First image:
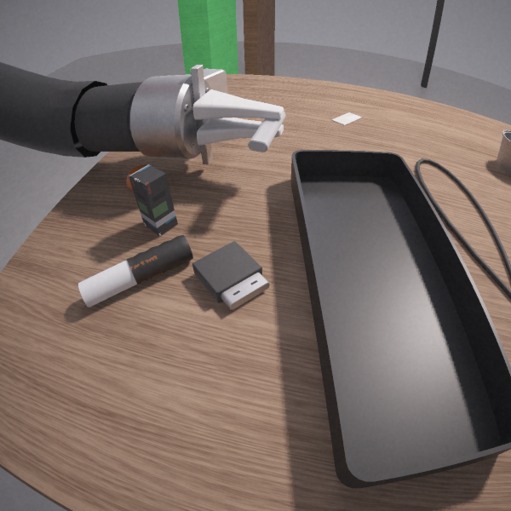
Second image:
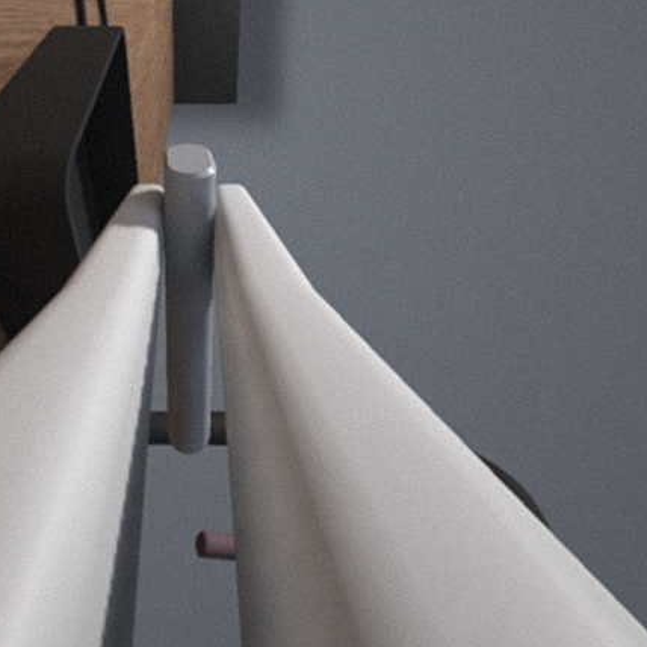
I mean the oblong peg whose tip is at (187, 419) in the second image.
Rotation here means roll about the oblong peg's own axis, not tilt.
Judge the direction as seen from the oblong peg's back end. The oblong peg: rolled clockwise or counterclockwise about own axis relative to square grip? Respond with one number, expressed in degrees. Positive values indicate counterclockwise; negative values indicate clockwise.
5
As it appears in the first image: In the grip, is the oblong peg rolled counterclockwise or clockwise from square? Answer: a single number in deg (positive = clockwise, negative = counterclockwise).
5
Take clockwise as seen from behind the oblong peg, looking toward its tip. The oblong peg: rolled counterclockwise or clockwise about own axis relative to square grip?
counterclockwise
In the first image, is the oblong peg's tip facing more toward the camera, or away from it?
toward
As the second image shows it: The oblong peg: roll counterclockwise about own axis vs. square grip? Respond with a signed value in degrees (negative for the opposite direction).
5
